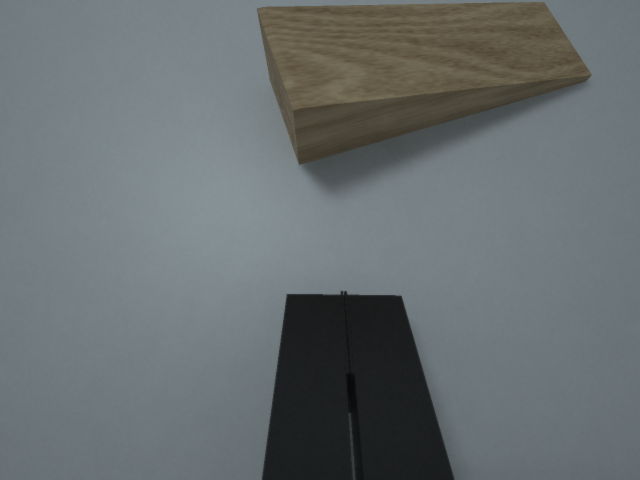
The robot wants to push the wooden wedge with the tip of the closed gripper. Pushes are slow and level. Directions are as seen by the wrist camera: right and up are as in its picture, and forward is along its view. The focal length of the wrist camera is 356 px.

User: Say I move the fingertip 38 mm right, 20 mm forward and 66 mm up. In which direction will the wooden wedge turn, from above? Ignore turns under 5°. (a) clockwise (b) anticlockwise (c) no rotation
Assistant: b
